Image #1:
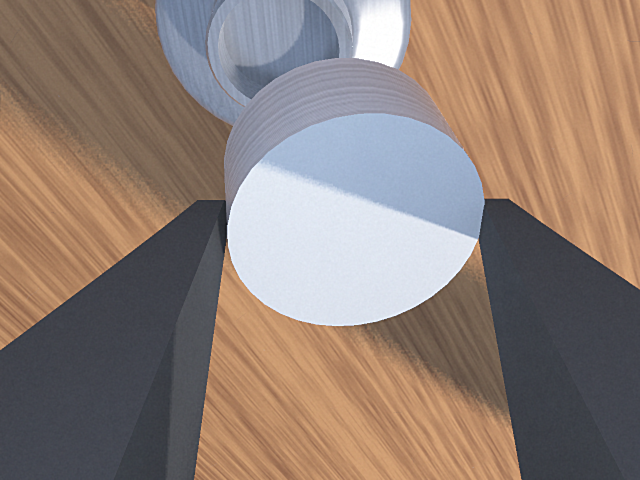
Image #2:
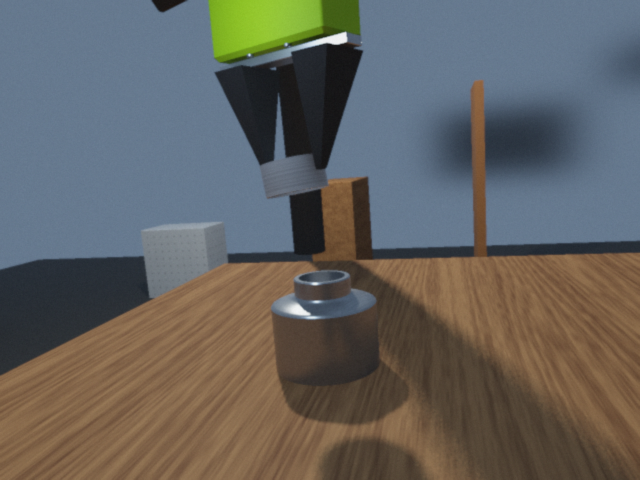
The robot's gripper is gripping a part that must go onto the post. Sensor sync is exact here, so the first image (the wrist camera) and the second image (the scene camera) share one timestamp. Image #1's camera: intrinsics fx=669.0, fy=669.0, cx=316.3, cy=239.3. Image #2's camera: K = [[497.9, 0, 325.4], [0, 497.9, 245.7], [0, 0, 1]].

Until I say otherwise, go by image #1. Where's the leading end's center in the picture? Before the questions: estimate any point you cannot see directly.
(337, 165)
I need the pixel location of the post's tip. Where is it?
(278, 51)
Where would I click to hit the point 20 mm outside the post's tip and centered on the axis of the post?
(273, 84)
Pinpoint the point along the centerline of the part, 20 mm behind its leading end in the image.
(355, 224)
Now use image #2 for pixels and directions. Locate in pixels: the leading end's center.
(297, 192)
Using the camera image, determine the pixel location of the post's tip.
(321, 276)
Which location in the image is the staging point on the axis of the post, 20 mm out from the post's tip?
(319, 247)
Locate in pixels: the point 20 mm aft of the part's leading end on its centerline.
(291, 163)
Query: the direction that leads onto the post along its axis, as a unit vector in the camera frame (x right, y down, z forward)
[0.07, 0.98, 0.16]
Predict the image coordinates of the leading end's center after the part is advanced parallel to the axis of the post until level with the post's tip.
(304, 274)
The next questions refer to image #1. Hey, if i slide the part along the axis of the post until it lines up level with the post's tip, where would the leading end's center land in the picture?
(336, 48)
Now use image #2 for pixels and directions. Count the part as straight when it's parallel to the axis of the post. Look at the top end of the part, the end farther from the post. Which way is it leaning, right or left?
Left
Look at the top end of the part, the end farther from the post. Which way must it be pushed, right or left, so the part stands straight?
Right
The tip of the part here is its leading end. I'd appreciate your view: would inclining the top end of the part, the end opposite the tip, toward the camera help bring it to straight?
Yes
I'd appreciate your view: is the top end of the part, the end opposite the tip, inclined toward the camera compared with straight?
No
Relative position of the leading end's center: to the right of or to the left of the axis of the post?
left
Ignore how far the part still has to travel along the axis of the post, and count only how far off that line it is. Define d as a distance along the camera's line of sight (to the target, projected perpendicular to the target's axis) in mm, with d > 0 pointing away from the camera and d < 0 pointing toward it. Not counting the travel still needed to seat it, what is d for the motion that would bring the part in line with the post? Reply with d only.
-9.6
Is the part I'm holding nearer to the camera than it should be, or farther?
It's farther than it should be.
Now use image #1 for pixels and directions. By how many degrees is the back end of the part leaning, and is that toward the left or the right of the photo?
9°, toward the right.
